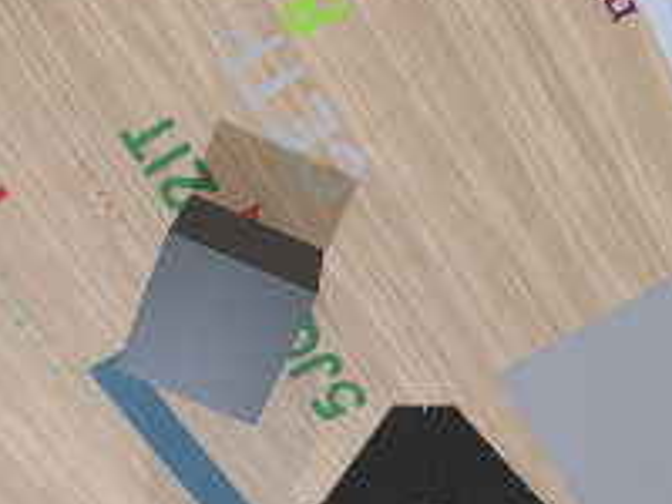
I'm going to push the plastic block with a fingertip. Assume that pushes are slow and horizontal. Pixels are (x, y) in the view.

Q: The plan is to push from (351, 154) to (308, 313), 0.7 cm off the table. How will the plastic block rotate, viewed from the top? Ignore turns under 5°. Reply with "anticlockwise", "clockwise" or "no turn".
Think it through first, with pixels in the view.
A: In the view, it goes mostly down.
The center of mass is at (221, 308). Projected to the push's height, it's at (226, 295).
The push's line passes right of the center of mass.
Pushing down, right of the center of mass, turns it clockwise.
Answer: clockwise
